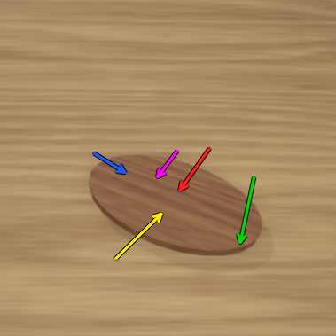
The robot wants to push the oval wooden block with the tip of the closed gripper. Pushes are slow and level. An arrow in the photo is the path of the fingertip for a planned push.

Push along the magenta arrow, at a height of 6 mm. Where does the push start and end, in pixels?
From (176, 151) to (157, 176)

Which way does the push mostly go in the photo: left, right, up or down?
down

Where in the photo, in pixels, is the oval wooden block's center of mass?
(173, 202)

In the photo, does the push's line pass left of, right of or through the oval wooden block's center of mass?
Left of it

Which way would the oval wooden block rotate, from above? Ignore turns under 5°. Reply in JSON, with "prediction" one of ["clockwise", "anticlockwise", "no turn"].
{"prediction": "anticlockwise"}
